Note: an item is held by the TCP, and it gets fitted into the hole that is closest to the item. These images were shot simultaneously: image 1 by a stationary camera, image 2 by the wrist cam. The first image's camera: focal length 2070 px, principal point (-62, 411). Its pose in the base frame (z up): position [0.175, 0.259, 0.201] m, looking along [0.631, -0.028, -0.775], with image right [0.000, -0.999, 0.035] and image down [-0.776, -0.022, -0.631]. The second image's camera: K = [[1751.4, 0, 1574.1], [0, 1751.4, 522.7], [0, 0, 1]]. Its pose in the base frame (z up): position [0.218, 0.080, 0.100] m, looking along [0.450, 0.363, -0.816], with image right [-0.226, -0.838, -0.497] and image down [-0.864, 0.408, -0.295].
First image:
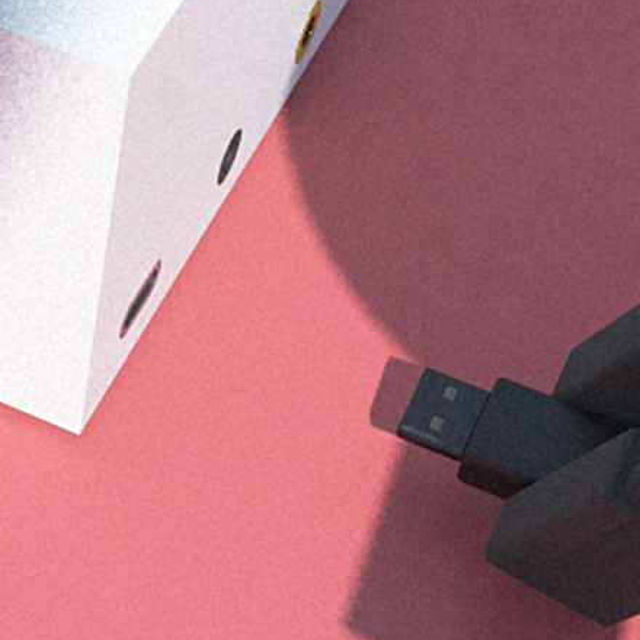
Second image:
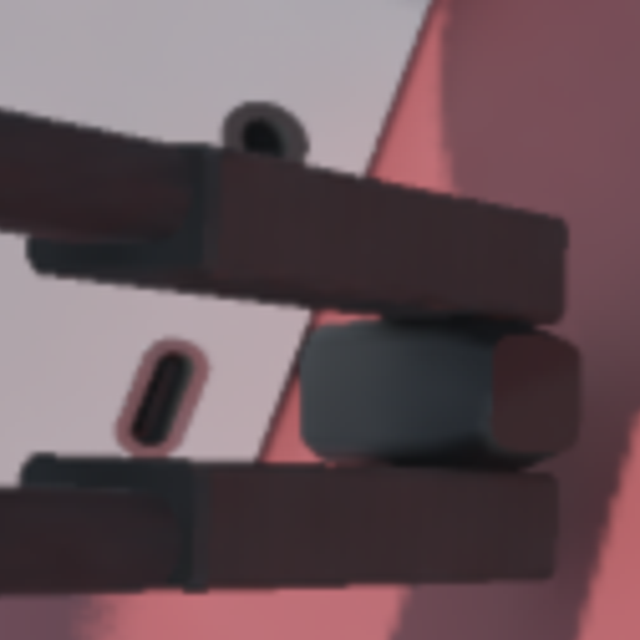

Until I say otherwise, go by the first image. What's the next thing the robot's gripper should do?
Twist the item 16.3 deg clockwise, as seen from its back end. Then push it straight in.
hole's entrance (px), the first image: (140, 298)
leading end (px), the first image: (410, 401)
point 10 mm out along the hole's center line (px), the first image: (228, 333)
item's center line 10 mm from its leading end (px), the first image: (505, 439)
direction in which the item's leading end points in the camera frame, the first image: [-0.89, -0.38, 0.27]
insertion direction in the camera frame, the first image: [-0.89, -0.38, 0.27]
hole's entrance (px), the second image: (162, 398)
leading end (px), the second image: (317, 394)
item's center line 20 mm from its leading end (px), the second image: (450, 394)
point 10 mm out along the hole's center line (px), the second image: (213, 398)
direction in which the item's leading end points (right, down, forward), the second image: [-0.85, -0.04, 0.53]
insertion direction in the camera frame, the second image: [-0.85, -0.04, 0.53]
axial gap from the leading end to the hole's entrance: 30 mm
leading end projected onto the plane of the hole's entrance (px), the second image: (153, 395)
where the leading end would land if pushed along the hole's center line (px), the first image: (141, 294)
